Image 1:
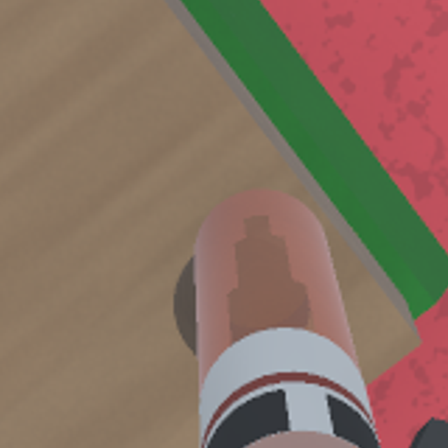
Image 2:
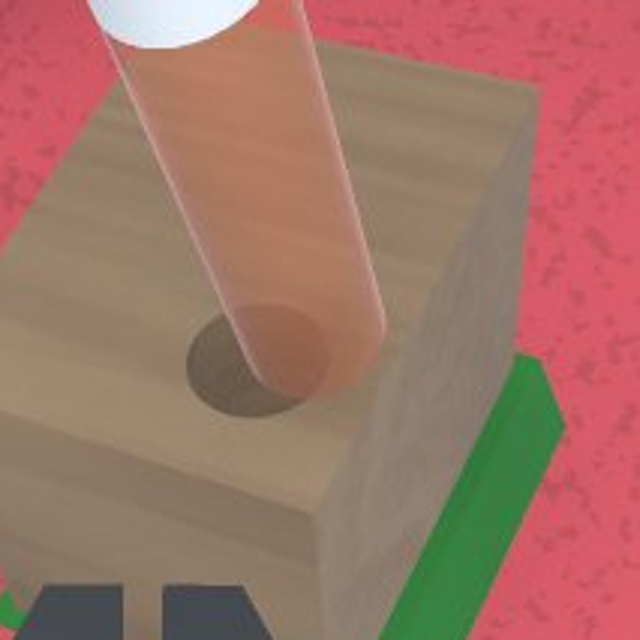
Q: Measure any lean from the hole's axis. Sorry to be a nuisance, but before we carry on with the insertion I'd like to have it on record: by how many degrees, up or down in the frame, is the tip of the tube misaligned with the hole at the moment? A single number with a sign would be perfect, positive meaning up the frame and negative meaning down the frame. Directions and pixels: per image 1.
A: +11.0°
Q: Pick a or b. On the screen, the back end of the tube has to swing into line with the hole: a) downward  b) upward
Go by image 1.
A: b
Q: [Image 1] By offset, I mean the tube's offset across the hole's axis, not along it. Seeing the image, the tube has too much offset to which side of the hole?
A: The right
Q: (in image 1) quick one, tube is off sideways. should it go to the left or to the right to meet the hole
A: to the left
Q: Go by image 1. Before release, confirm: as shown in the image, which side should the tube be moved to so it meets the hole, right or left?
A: Left
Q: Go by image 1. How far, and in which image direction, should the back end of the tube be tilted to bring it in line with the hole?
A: 3.8° to the left
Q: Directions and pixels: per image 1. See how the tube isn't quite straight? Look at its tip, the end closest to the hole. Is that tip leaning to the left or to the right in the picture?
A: Left
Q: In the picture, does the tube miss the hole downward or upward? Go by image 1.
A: It misses upward in the picture.
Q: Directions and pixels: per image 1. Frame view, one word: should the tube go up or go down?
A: down
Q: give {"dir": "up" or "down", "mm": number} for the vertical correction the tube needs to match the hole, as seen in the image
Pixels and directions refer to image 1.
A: {"dir": "down", "mm": 6}
